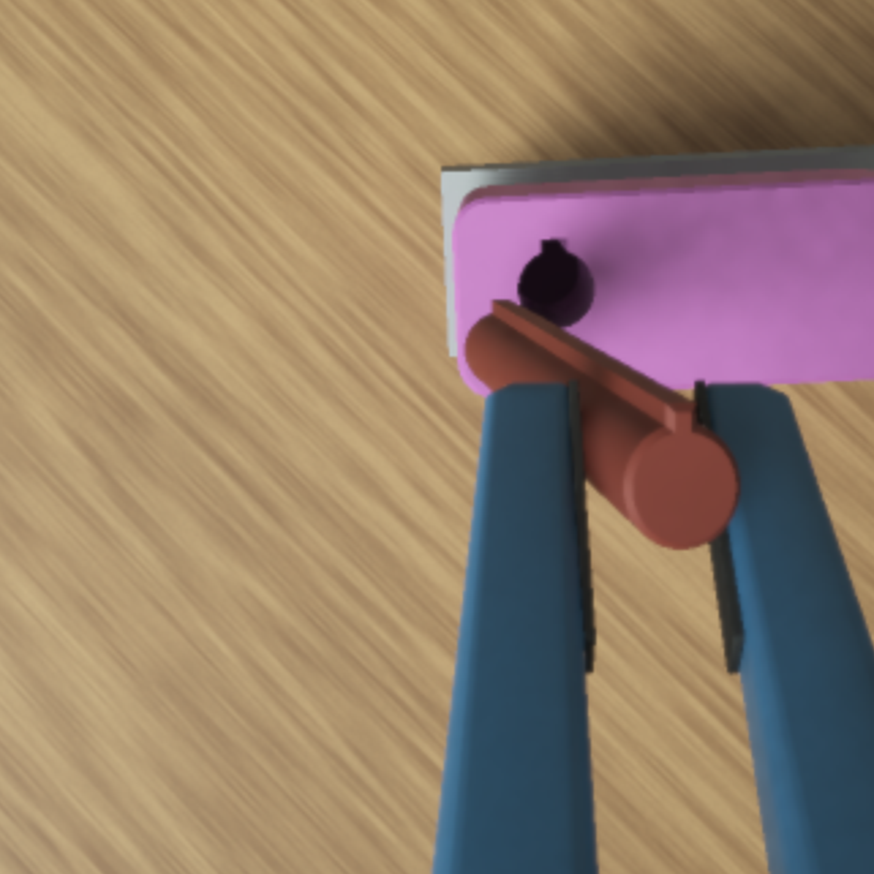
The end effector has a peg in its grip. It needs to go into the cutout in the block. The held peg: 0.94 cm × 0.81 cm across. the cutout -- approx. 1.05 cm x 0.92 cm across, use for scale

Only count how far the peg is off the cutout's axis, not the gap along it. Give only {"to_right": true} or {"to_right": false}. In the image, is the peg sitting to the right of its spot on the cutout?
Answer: {"to_right": false}
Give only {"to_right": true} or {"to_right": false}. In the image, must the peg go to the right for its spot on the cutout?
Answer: {"to_right": true}
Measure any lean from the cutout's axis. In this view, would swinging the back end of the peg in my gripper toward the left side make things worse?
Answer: No
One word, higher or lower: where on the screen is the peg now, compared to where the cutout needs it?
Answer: lower
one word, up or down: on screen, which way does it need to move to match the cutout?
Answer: up
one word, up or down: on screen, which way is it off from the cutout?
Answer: down
